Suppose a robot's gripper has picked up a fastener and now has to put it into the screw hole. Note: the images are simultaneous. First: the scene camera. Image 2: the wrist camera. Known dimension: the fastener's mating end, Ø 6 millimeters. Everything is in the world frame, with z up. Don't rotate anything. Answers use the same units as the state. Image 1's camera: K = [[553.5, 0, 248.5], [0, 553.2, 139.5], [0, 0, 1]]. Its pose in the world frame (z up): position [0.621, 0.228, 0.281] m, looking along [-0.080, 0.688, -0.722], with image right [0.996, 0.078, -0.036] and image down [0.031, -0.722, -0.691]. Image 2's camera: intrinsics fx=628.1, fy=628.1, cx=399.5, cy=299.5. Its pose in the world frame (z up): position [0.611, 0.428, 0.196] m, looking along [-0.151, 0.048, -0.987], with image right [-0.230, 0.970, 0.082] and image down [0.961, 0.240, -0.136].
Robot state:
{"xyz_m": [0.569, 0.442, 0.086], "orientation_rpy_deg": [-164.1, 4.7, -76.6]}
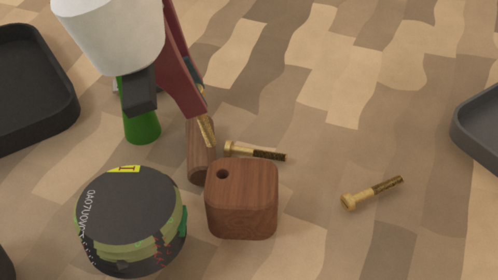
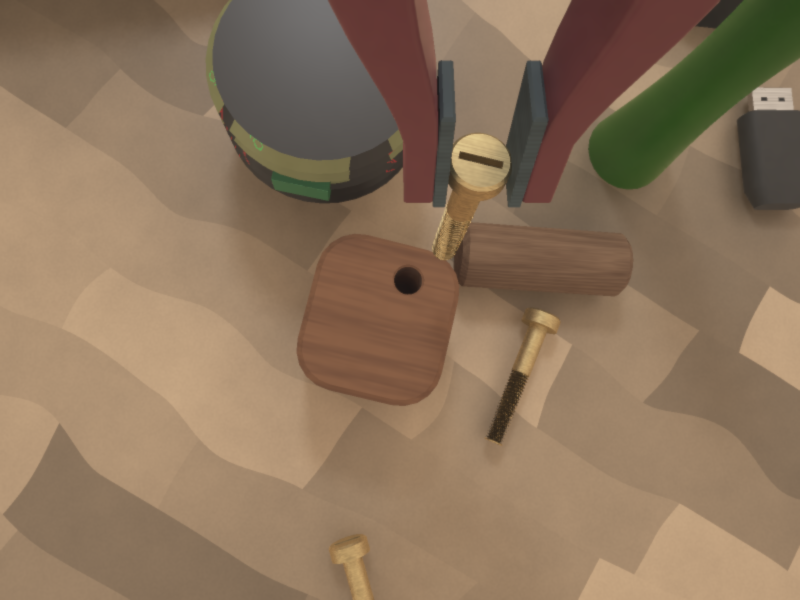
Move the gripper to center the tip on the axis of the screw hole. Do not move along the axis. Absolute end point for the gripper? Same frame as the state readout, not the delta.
[0.575, 0.437, 0.086]

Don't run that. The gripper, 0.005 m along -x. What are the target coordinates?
[0.564, 0.442, 0.086]
